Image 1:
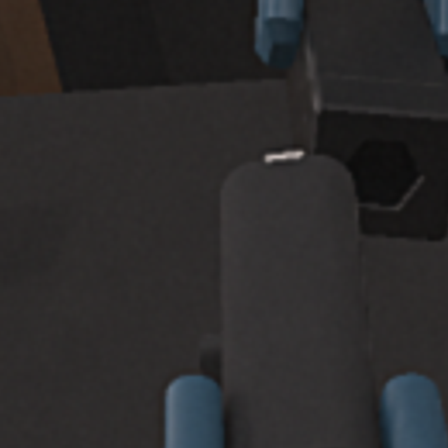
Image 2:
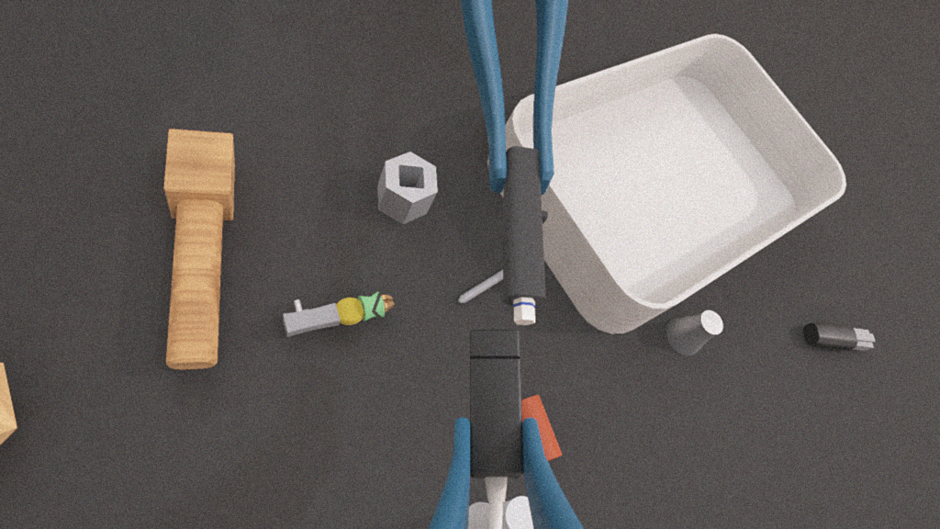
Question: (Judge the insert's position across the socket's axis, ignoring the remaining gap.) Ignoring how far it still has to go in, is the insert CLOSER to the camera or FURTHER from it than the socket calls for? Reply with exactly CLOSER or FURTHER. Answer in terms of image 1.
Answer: CLOSER
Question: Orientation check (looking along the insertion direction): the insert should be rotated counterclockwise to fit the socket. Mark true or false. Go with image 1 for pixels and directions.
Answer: False
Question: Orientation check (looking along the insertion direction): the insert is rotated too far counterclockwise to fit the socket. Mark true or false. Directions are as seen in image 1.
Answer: True
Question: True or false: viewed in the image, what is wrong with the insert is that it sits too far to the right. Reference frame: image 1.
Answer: False
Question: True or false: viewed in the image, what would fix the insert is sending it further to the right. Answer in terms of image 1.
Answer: True
